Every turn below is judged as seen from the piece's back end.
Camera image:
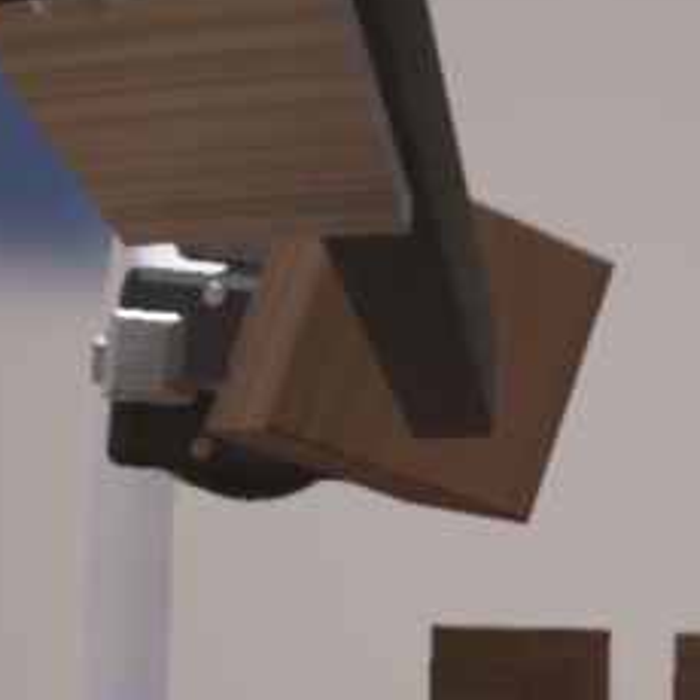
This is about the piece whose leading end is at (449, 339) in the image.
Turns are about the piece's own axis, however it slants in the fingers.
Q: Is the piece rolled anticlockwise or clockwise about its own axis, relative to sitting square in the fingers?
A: anticlockwise

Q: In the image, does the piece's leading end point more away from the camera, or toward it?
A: toward

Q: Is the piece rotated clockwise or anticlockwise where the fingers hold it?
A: anticlockwise
